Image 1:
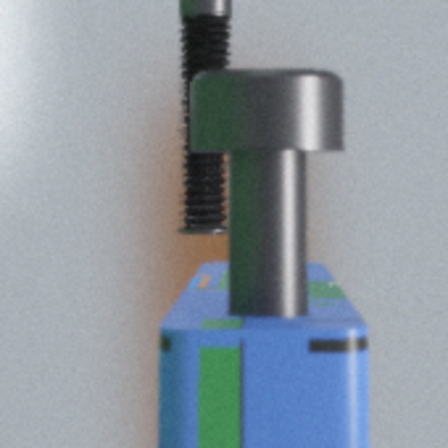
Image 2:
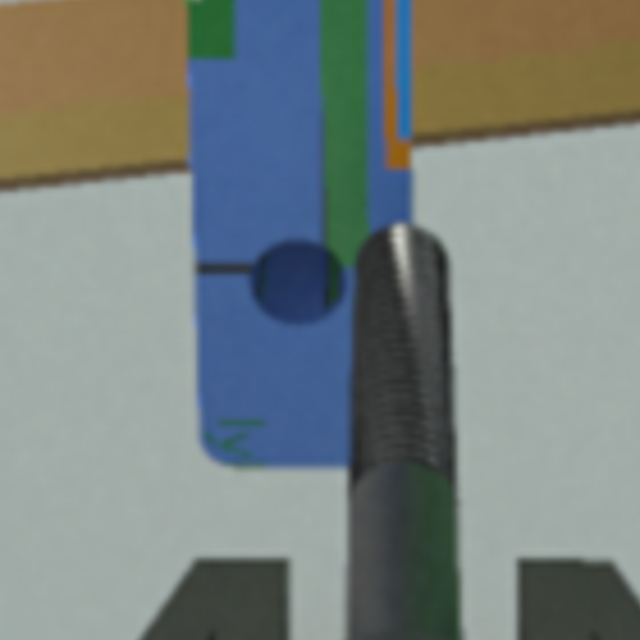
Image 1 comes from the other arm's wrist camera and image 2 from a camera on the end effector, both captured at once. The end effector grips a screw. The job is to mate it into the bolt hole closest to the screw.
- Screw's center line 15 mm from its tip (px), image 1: (205, 90)
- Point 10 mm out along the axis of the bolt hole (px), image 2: (292, 378)
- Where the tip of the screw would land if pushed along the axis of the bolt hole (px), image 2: (401, 228)
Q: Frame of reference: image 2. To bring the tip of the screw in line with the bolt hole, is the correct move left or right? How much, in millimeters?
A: 6.4 mm left
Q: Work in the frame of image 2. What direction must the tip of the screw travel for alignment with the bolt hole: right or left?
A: Left
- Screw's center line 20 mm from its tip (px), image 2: (402, 472)
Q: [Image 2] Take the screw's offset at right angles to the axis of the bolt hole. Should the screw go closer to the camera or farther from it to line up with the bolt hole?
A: Farther
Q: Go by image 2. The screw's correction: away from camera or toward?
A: Away from the camera.
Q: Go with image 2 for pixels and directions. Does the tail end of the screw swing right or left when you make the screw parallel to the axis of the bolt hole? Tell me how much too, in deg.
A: 0°
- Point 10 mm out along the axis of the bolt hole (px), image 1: (266, 175)
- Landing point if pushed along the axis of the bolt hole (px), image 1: (203, 272)
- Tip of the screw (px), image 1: (204, 233)
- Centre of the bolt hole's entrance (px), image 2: (298, 282)
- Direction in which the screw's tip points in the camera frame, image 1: [0.00, 0.98, -0.18]
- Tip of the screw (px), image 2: (401, 263)
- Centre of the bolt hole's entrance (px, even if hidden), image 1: (266, 269)
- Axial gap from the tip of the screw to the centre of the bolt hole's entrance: 4.0 mm
